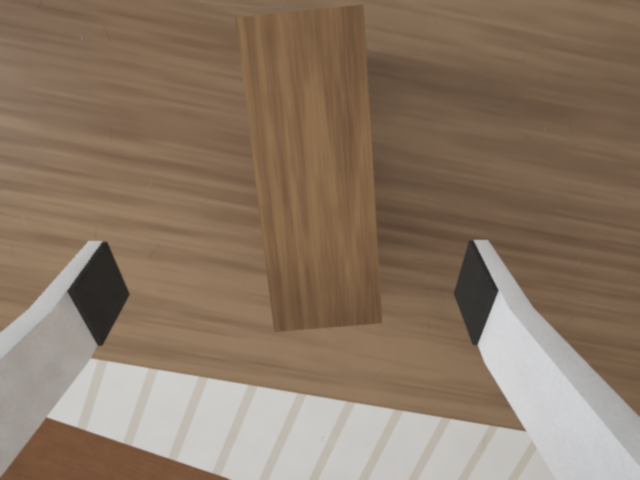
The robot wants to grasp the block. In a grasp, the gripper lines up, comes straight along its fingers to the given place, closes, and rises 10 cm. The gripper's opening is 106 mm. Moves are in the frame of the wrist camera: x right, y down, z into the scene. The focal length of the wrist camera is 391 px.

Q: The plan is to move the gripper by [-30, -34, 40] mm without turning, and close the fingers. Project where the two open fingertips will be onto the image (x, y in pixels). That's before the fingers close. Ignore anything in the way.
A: [96, 179] and [352, 178]

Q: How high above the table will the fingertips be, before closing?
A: 20 mm

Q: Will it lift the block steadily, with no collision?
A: No.

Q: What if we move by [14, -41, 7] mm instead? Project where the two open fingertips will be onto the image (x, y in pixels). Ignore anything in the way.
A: [171, 142] and [494, 140]

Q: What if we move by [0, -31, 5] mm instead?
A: [127, 172] and [454, 171]
